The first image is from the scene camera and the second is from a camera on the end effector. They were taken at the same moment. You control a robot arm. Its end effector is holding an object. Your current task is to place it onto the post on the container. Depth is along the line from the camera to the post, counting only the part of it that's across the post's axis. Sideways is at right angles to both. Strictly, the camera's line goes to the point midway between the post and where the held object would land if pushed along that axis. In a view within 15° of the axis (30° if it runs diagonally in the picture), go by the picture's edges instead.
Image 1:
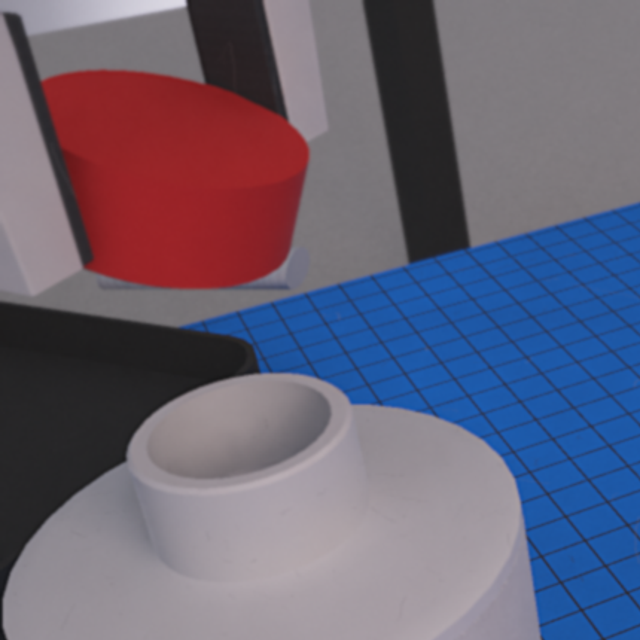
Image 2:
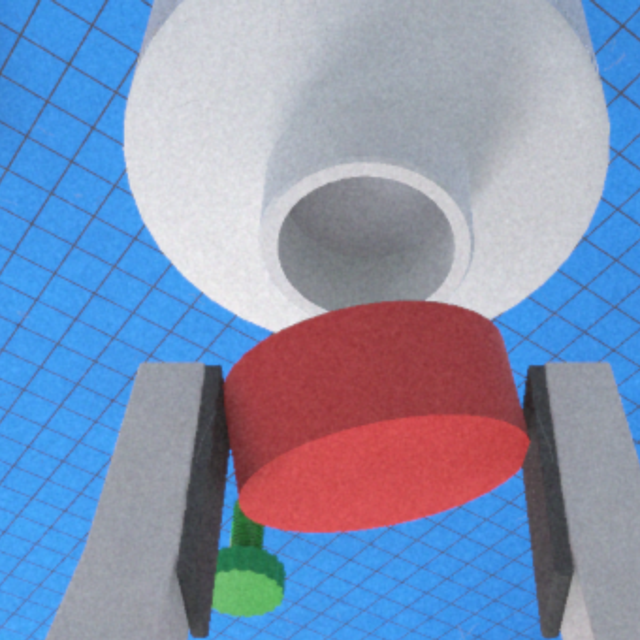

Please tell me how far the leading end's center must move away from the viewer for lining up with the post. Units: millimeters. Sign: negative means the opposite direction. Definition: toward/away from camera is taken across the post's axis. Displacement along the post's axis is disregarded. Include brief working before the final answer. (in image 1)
Image 1: leading end at [156, 223], post at [240, 427]
Image 2: leading end at [364, 374], post at [366, 251]
Let g be the gap along the axis, d the offset away from image 1's camera, and s the offset to the right in image 1
s ≈ -4.1 mm
In image 1 it looks 31.3 mm out along the axis: 0.87 g + 0.49 d + 0.01 s = 31.3
In image 2 it looks 16.1 mm out along the axis: 0.62 g - 0.59 d + 0.51 s = 16.1
Solving: g = 33.5 mm, d = 4.4 mm
Final answer: -4.4
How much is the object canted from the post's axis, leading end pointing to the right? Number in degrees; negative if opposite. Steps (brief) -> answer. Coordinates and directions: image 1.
Leading end at [156, 223]
10 mm back along its center line: [166, 160]
If it were straight, that would be at [138, 158]
The difference has a component of 26.3 px to the right
At about 7.45 px/mm, that's 26.3 / 7.45 = 3.5 mm
Its tail end leans asin(3.5 / 10) = 20° that way, so its leading end points to the left
Final answer: -20
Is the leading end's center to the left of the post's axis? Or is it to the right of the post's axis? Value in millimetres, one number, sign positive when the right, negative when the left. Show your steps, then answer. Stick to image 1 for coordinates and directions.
Leading end at [156, 223], post at [240, 427]
Gap along the axis ≈ 33.5 mm
Pushed straight on, it lands at [210, 420]
Its miss has a component of 27.3 px to the left
Scale that way ≈ 6.72 px/mm
Offset = 27.3 / 6.72 = 4.1 mm
Final answer: -4.1
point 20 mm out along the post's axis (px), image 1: [210, 312]
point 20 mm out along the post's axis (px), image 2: [365, 338]
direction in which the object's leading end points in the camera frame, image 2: [-0.19, -0.91, 0.37]
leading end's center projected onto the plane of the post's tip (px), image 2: [365, 220]
